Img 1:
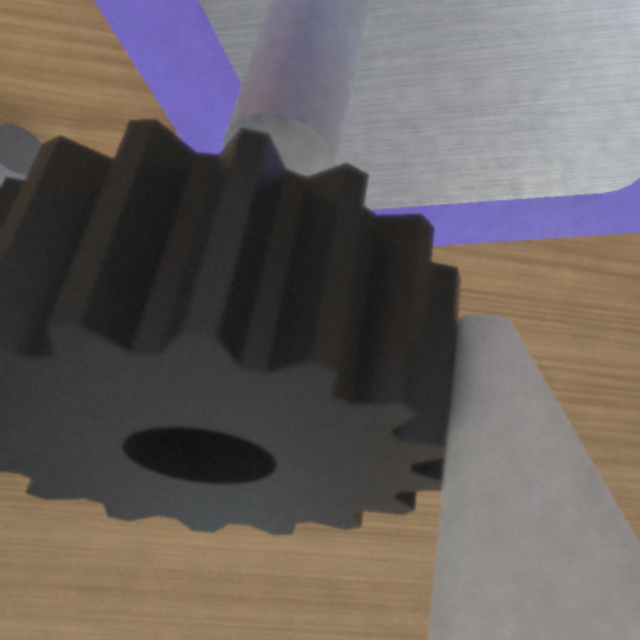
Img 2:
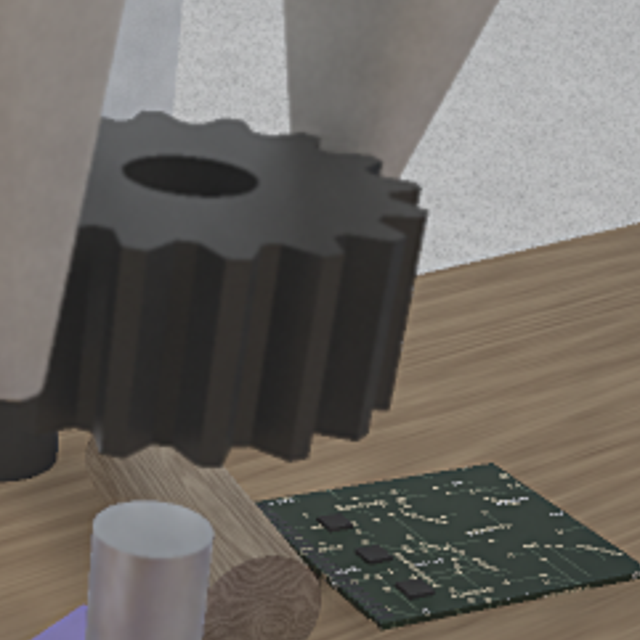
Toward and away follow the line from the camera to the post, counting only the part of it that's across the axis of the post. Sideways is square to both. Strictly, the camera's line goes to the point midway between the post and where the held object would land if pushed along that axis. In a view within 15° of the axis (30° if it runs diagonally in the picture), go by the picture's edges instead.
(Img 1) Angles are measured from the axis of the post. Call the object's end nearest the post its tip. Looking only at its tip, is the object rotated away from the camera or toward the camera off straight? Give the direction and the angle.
Toward the camera, 2°
